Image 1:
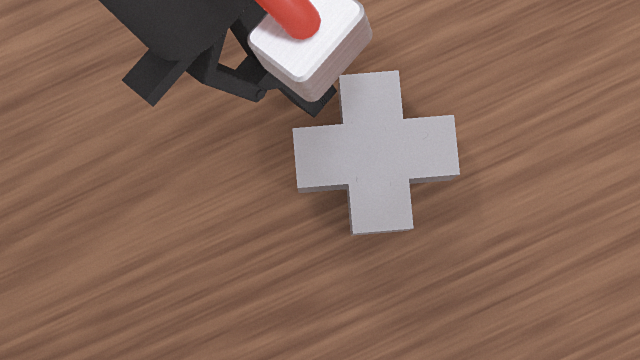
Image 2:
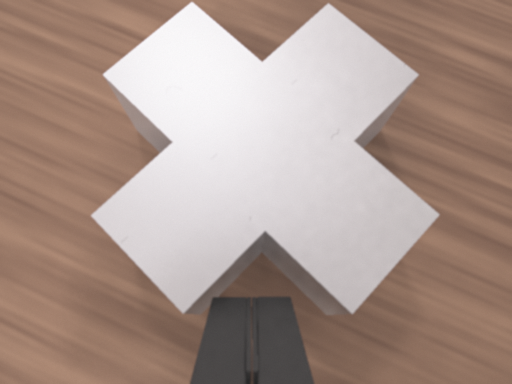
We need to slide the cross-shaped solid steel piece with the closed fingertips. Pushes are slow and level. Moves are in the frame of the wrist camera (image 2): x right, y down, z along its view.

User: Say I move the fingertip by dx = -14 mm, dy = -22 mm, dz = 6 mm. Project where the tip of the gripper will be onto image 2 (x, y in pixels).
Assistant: (195, 231)

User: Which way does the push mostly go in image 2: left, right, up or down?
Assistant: up

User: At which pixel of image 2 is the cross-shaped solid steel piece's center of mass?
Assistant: (262, 165)

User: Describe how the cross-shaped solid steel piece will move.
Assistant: It slides, and turns clockwise by about 25° (seen from above).

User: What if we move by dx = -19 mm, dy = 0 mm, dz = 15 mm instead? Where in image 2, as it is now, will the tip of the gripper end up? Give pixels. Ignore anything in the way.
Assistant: (180, 311)

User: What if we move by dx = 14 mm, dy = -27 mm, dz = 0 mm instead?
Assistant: (310, 215)

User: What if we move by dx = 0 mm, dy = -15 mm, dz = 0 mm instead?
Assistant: (251, 264)

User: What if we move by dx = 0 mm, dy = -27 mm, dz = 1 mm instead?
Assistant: (251, 212)
